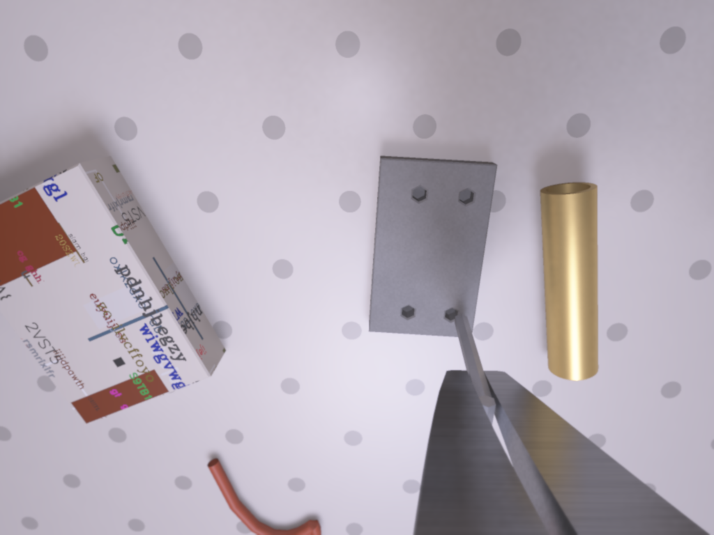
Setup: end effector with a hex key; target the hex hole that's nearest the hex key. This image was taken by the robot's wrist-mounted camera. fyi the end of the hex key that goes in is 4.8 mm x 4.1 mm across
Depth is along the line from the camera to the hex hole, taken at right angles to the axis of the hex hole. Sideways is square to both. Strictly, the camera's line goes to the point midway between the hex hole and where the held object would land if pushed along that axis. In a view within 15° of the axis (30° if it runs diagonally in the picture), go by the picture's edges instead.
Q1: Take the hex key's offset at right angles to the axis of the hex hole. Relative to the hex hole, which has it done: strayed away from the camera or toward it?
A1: away
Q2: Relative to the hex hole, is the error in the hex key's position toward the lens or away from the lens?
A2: Away from the lens
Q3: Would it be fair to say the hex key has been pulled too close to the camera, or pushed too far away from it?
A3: pushed
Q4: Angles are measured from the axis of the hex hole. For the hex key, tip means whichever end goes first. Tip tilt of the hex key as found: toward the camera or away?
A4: As found, the tip is tilted 4° toward the camera.
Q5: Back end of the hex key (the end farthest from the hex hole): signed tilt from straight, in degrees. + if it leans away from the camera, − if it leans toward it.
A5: 4°
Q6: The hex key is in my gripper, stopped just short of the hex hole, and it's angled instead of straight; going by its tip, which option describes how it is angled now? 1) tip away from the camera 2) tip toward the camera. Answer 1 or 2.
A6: 2
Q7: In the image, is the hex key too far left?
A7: No
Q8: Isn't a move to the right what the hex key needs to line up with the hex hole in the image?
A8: No
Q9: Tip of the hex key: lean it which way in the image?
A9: Left
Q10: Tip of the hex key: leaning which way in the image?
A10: Right
